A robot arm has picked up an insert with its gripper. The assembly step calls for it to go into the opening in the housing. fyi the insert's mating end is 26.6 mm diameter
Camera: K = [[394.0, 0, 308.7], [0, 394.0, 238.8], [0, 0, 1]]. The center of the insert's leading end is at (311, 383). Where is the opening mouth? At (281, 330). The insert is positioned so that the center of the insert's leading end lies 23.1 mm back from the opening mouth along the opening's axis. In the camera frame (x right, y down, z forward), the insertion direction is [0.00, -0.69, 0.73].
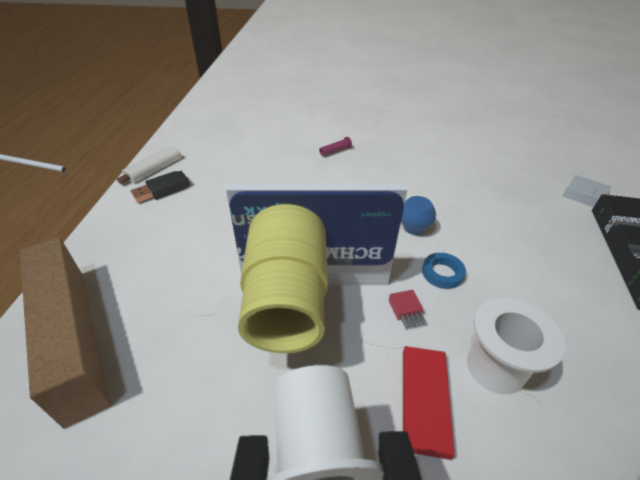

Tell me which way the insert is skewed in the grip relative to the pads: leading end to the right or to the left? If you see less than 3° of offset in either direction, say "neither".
left

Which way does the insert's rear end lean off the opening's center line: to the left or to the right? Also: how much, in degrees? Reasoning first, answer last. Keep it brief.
Leading end at (311, 383)
20 mm back along its center line: (319, 445)
If it were straight, that would be at (311, 444)
The difference has a component of 8.4 px to the right
At about 3.2 px/mm, that's 8.4 / 3.2 = 2.6 mm
Its rear end leans asin(2.6 / 20) = 7° that way, so its leading end points to the left
Answer: right, 7°

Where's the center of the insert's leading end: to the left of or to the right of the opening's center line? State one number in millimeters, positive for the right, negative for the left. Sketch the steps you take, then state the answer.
Leading end at (311, 383), opening at (281, 330)
Gap along the axis ≈ 23.1 mm
Pushed straight in, it lands at (311, 327)
Its miss has a component of 29.8 px to the right
Scale that way ≈ 2.55 px/mm
Offset = 29.8 / 2.55 = 11.7 mm
Answer: 11.7

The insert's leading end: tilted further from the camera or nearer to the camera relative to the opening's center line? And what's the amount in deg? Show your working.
If it were straight, the insert would be seen about 63° from end-on
It's seen about 67° from end-on
Its rear end leans 67 - 63 = 4° further from the camera, so its leading end points nearer to the camera
Answer: nearer, 4°

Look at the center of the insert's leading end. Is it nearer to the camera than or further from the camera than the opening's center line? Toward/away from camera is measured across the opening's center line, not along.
nearer

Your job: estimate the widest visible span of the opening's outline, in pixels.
70 px

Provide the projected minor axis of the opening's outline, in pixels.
40 px

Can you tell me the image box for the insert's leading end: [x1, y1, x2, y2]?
[272, 365, 348, 399]

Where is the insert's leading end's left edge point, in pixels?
(272, 387)

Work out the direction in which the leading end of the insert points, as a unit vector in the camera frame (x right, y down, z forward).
[-0.12, -0.72, 0.68]
